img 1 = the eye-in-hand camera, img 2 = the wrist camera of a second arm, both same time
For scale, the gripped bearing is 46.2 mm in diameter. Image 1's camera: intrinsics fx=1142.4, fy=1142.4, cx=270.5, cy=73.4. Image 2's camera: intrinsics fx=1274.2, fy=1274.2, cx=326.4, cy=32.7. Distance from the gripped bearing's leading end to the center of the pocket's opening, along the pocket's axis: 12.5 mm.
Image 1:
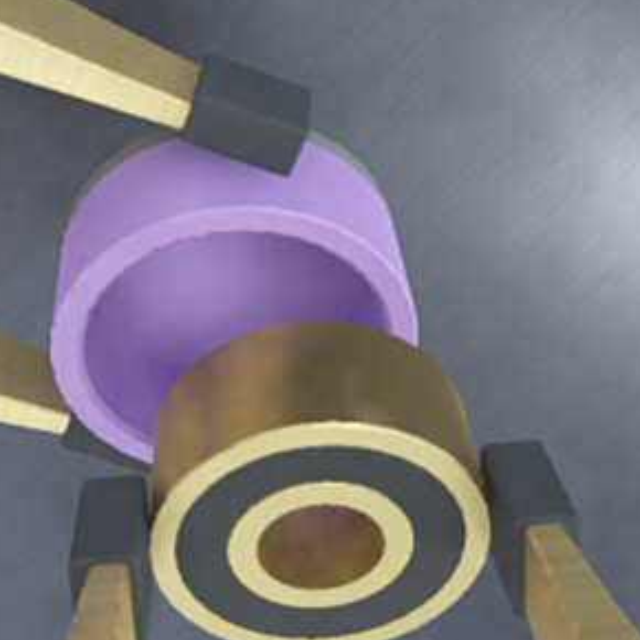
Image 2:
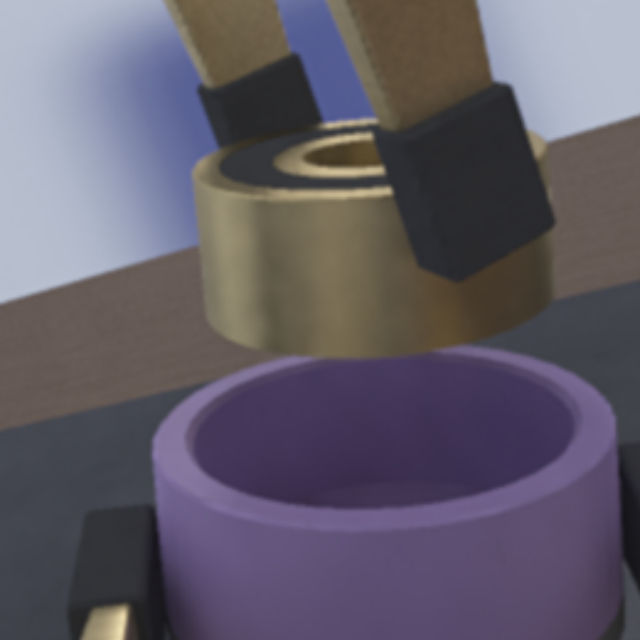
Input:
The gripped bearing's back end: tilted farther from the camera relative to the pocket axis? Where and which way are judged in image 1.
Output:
no
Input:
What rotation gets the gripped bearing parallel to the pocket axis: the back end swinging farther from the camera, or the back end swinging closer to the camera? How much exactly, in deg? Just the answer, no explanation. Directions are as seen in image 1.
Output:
2° farther
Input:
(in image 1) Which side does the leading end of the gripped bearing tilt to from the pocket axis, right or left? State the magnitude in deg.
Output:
1° right
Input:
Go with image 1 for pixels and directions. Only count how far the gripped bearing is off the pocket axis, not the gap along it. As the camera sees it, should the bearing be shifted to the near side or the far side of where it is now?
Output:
the near side
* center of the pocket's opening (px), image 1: (236, 353)
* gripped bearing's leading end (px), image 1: (309, 439)
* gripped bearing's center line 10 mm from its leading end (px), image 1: (315, 494)
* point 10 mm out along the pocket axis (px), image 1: (239, 403)
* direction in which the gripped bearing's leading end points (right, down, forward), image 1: [-0.05, -0.50, 0.87]
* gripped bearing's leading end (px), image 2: (380, 292)
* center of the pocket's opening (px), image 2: (381, 418)
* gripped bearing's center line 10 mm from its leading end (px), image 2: (374, 218)
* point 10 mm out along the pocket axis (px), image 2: (376, 339)
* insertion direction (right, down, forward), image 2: [0.07, 0.99, 0.09]
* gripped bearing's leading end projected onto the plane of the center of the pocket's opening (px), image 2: (386, 384)
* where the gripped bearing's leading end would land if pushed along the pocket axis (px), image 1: (301, 376)
